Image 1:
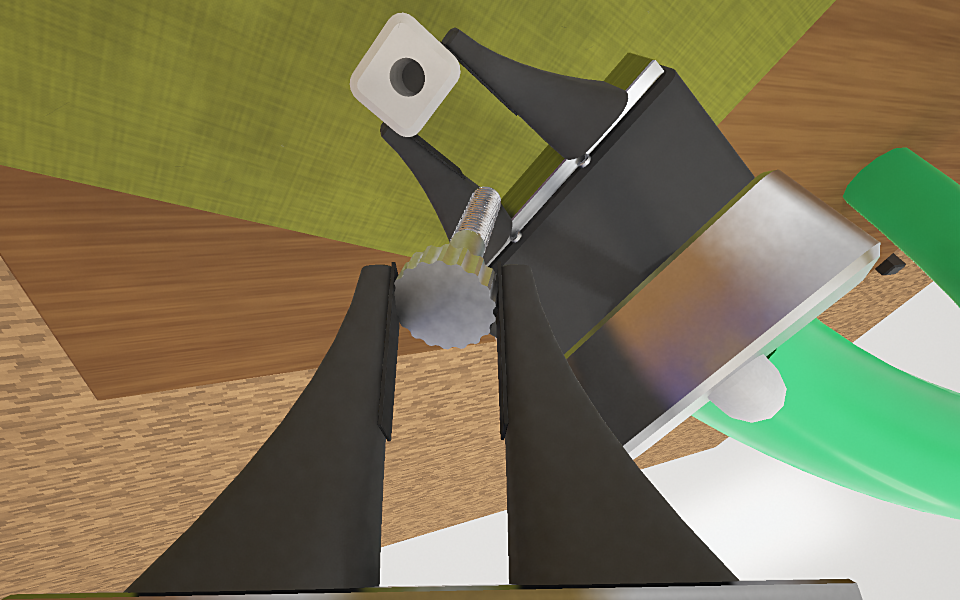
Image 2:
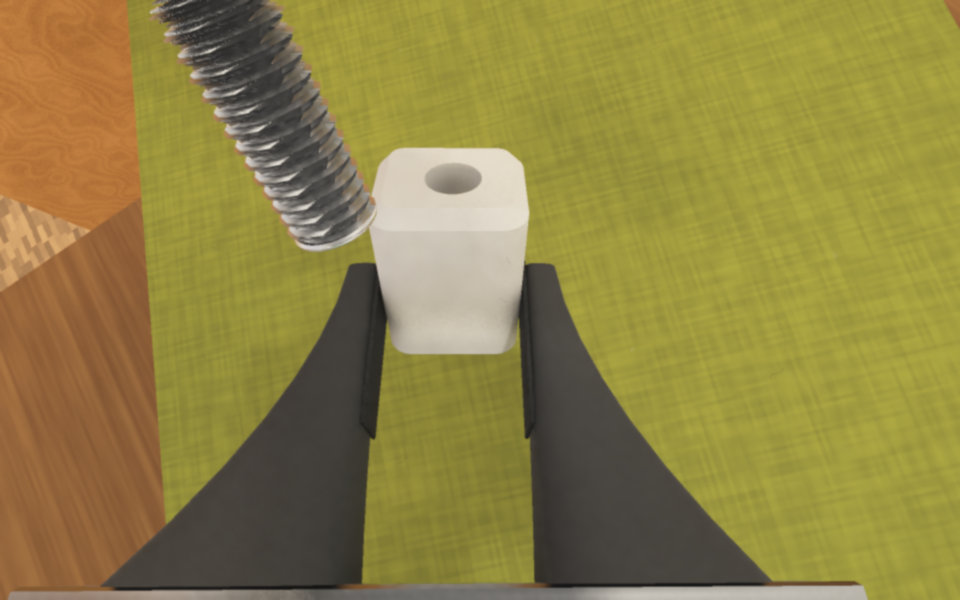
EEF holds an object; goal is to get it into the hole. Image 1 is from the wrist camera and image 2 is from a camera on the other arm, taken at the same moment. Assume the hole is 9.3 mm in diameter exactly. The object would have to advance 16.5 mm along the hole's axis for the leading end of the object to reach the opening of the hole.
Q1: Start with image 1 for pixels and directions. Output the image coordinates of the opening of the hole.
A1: (407, 77)
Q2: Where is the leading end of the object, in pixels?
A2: (486, 200)
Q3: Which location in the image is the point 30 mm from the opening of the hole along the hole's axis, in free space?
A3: (392, 78)
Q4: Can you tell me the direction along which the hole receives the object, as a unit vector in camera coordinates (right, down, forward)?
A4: [-0.03, -0.43, 0.90]
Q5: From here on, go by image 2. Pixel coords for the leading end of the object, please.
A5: (337, 225)
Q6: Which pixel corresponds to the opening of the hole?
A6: (453, 177)
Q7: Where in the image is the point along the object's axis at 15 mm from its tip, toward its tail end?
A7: (237, 45)
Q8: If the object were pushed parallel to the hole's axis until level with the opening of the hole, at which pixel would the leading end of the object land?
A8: (367, 342)
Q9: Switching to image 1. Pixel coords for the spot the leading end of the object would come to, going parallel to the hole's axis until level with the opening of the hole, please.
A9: (483, 187)
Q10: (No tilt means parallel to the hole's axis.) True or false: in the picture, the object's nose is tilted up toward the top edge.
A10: True
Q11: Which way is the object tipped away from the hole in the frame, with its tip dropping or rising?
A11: rising
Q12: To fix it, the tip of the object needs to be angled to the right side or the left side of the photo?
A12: It needs to be angled to the left side.
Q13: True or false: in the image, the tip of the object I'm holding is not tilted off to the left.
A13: True
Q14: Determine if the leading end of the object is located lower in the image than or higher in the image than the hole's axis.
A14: lower
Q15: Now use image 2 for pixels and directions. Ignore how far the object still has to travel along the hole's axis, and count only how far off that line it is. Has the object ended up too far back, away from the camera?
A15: No
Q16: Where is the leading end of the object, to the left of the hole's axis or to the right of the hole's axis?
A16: left
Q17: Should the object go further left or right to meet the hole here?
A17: right
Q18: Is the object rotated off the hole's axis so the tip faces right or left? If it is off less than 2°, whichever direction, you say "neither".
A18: right
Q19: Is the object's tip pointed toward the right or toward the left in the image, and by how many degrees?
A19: Toward the right, 14°
